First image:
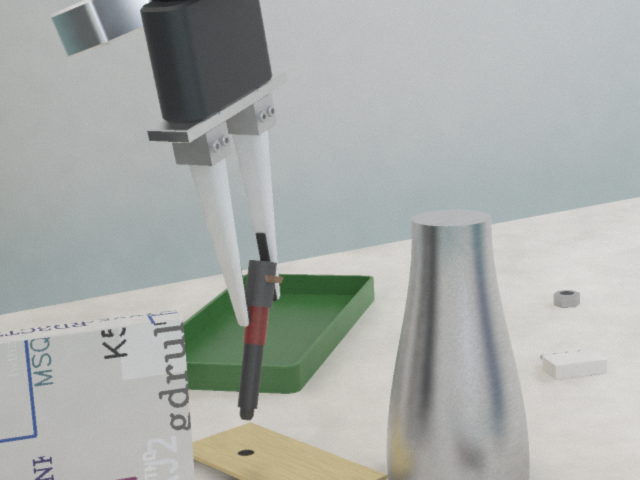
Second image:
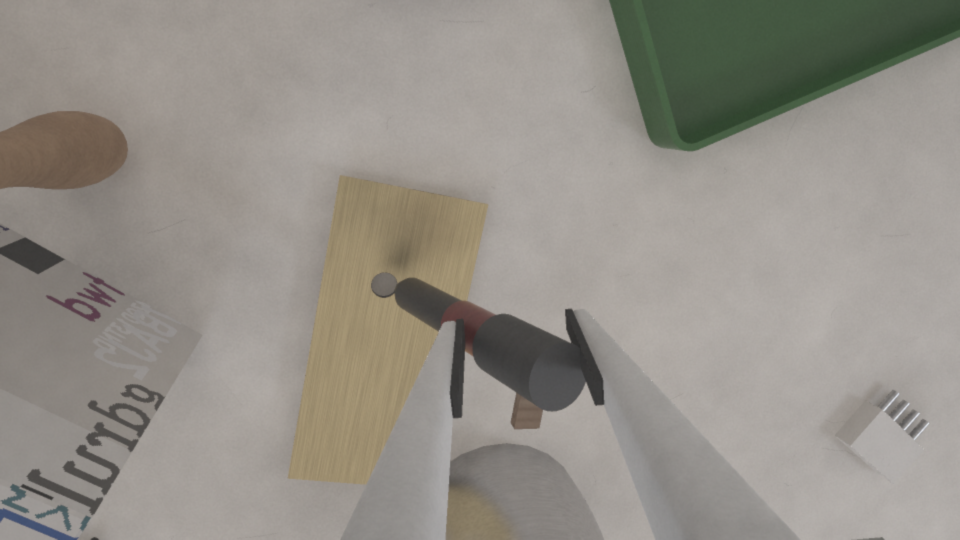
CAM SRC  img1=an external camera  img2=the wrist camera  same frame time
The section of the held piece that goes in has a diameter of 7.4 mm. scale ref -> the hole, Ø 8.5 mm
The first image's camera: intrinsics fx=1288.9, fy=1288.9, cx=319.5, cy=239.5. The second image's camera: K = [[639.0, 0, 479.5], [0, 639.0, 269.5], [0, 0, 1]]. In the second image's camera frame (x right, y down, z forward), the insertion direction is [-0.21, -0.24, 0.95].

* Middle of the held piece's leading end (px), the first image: (246, 419)
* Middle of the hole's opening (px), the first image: (246, 452)
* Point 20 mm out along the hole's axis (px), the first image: (243, 415)
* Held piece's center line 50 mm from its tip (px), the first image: (256, 321)
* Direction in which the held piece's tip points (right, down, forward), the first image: [-0.10, 0.99, -0.04]
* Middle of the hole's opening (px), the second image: (384, 285)
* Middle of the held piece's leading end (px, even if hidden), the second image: (402, 289)
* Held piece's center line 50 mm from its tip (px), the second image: (482, 334)
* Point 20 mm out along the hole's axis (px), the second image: (388, 302)
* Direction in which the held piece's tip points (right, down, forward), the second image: [-0.49, -0.19, 0.85]
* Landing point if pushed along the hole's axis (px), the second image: (398, 276)
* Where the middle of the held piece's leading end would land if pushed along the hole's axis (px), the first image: (247, 448)
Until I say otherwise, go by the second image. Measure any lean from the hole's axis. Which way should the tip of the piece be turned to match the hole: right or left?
Right
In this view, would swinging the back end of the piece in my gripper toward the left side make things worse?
No
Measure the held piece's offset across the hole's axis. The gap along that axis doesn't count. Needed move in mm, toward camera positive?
-1 mm
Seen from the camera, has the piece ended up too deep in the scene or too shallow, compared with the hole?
Too shallow
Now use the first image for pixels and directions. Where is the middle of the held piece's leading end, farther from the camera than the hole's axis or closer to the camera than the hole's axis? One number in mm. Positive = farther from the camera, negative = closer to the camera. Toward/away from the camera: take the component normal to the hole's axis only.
5
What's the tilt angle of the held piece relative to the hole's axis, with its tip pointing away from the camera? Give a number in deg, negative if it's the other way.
-14
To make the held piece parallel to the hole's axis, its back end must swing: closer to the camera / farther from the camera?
Closer
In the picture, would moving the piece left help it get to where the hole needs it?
Yes
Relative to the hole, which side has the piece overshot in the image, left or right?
Right
